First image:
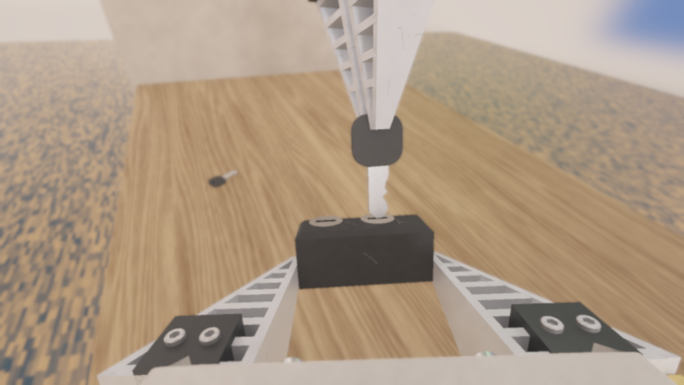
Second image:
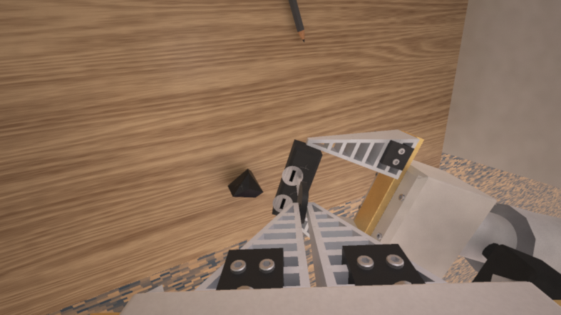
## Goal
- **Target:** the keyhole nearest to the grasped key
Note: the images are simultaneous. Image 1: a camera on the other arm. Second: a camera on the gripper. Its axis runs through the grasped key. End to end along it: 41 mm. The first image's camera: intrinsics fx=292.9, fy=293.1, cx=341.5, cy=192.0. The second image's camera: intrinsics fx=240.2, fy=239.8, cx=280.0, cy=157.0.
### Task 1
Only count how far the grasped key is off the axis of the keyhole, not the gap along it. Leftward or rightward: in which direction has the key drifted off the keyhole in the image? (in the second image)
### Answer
Rightward
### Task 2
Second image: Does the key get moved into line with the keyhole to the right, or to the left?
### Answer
left
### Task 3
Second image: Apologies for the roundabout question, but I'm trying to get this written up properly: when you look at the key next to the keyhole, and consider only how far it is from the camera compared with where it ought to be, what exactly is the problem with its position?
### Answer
It's too far from the camera
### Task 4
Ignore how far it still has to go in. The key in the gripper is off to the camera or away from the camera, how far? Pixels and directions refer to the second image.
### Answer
Away from the camera, 1.9 mm.
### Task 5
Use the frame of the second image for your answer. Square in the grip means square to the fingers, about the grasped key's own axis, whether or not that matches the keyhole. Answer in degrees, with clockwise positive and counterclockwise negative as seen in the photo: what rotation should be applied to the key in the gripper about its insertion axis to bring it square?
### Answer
-10°
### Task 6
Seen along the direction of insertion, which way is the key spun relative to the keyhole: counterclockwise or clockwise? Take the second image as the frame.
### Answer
It's spun counterclockwise.
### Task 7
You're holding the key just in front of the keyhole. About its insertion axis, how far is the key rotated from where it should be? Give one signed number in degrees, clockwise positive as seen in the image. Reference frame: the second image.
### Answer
-10°
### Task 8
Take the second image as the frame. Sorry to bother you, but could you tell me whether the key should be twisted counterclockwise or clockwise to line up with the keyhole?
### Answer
Clockwise
